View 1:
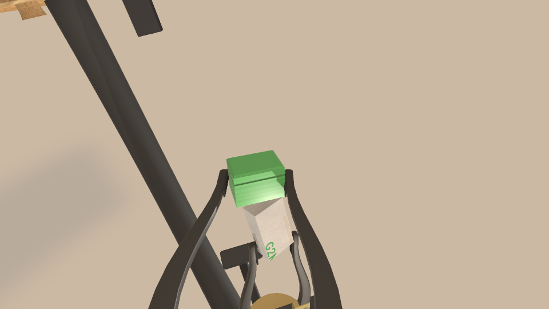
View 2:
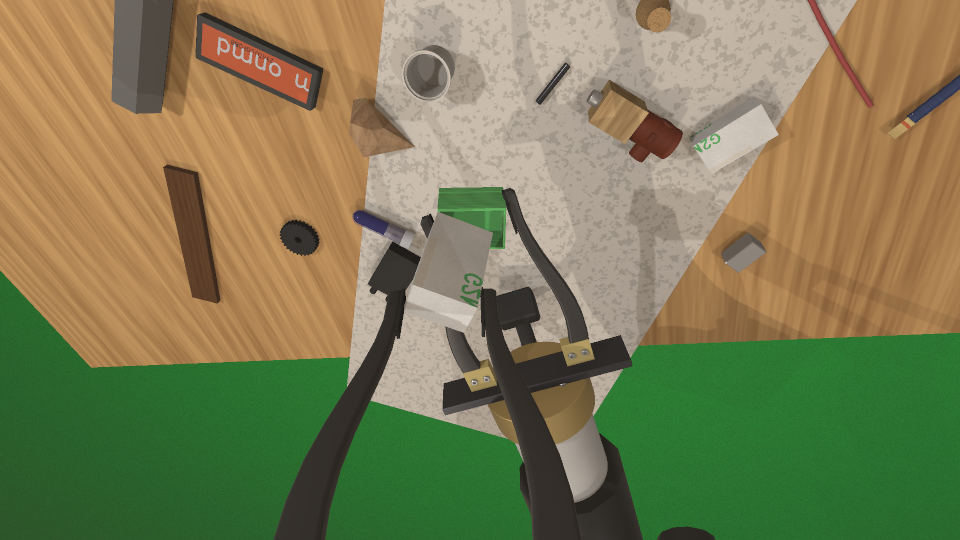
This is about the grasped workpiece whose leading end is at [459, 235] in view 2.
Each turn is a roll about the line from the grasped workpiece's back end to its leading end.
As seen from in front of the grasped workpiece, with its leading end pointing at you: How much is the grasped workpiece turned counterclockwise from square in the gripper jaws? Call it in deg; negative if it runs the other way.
20
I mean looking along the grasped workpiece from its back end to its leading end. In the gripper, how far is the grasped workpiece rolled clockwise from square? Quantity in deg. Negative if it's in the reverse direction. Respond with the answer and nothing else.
20
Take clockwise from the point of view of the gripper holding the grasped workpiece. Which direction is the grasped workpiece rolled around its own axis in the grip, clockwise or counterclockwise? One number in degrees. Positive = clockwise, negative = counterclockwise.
20
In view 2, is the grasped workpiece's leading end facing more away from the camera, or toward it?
away
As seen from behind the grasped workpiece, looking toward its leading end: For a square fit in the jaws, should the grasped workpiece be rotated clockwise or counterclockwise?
counterclockwise
